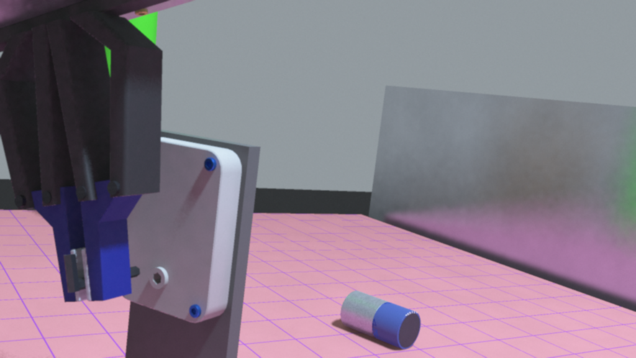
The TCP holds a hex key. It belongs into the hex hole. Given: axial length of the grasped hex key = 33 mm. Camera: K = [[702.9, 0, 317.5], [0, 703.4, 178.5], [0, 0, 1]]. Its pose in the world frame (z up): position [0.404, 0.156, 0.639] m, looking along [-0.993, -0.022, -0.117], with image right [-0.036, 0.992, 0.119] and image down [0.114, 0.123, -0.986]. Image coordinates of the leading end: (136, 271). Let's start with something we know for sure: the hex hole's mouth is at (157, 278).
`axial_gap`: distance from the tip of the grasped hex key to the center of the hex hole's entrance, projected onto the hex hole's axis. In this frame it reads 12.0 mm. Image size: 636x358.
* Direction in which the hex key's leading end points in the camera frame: [0.49, -0.05, 0.87]
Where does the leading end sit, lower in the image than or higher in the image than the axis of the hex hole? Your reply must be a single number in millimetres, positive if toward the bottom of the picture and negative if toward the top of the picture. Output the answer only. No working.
-4.4
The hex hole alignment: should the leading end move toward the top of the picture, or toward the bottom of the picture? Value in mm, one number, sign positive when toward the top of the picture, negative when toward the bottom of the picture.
-4.4
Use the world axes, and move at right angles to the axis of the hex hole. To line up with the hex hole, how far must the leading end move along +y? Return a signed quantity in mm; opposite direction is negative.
-0.3
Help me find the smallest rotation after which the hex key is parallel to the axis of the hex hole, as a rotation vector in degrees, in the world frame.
[0, 0, -2]
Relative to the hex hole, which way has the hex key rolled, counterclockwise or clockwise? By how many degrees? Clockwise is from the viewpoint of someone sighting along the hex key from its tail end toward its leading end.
Hard to tell from this view: somewhere between 7.0 degrees clockwise and 24.0 degrees counterclockwise. A closer look or another angle would help.
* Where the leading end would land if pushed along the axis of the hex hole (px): (158, 266)
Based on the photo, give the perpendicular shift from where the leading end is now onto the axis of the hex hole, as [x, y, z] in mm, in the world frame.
[-0.2, -0.3, -4.9]
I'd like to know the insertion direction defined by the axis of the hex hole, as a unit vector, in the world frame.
[-0.87, 0.49, 0.00]
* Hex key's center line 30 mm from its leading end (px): (76, 285)
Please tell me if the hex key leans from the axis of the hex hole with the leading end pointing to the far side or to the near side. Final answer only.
Far side
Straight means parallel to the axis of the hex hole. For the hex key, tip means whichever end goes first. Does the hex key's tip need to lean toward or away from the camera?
It needs to lean toward the camera.
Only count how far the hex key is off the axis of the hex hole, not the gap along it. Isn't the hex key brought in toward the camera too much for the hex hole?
Yes
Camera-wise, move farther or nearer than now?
Farther
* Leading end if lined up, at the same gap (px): (135, 283)
